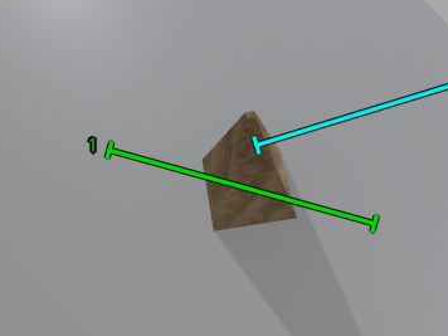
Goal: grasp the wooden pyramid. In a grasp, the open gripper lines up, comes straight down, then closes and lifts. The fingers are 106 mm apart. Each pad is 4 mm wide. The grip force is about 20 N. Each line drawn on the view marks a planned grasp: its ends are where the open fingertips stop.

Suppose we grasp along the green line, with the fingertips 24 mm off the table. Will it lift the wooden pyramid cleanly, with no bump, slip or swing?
No.
